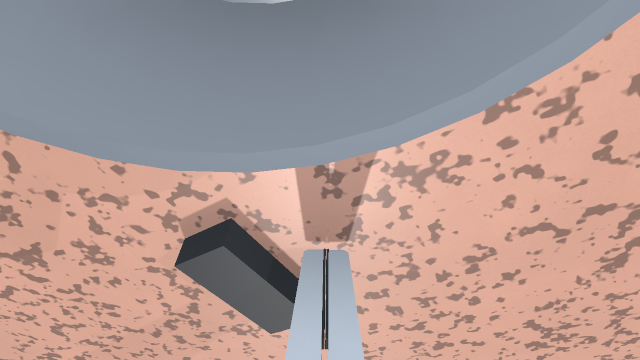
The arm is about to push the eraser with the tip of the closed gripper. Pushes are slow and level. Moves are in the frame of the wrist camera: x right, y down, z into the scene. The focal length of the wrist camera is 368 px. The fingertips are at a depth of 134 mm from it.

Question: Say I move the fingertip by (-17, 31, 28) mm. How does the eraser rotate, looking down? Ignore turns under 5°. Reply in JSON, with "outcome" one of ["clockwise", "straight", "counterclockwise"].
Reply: {"outcome": "clockwise"}

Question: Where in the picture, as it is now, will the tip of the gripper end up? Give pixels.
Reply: (286, 312)
